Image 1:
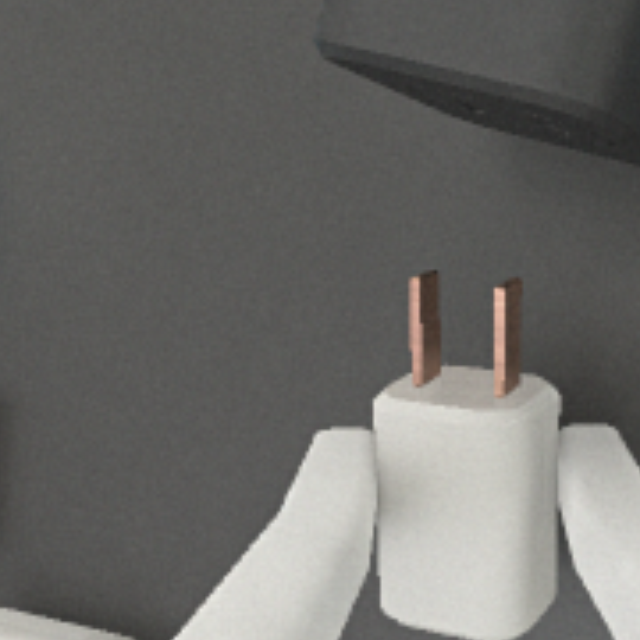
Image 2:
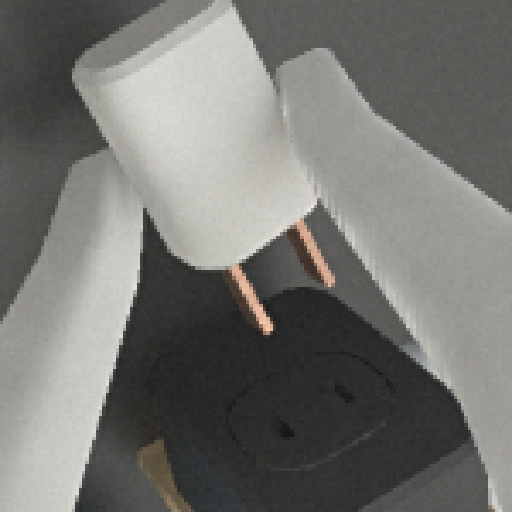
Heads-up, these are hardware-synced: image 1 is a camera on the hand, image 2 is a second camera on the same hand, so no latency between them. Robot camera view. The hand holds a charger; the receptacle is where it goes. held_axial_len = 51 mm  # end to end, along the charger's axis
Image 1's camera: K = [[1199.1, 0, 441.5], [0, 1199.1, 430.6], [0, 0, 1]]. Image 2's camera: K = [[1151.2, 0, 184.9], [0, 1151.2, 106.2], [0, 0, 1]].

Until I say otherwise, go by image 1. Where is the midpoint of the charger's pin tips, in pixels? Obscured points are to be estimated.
[465, 277]
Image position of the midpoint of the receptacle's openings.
[510, 116]
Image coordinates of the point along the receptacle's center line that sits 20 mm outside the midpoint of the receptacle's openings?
[470, 260]
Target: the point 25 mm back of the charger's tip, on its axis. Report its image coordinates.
[467, 446]
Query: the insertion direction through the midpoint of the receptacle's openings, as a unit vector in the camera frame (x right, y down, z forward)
[0.26, -0.95, -0.18]
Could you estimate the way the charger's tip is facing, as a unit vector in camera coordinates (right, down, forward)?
[-0.01, -0.94, -0.34]
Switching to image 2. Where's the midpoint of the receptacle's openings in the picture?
[310, 407]
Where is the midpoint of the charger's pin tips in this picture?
[292, 304]
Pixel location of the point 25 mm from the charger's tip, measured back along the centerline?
[223, 176]
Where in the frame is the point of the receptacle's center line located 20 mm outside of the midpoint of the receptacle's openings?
[294, 316]
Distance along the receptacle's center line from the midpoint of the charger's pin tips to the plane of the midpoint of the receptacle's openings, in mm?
22.4 mm
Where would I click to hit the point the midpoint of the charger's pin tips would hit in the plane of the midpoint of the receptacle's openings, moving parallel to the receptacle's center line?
[310, 406]
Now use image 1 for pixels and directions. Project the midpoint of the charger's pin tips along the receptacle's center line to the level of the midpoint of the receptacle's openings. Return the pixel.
[509, 116]
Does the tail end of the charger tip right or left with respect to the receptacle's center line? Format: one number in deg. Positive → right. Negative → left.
16
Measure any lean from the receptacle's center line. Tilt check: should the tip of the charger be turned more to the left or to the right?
right
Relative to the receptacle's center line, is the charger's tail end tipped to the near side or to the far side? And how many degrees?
10° to the far side
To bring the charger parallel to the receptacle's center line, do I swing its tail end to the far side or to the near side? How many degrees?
10° to the near side
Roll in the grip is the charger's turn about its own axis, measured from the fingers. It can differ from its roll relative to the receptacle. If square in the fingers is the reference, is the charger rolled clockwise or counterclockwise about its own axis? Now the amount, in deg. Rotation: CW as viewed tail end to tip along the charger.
26° counterclockwise
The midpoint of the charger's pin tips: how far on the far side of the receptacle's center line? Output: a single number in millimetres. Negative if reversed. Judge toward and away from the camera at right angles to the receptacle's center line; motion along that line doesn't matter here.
0.2
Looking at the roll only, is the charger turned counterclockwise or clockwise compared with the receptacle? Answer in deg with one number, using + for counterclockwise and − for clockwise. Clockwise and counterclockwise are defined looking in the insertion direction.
-1
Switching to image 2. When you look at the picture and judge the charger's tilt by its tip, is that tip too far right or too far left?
The tip is too far right.
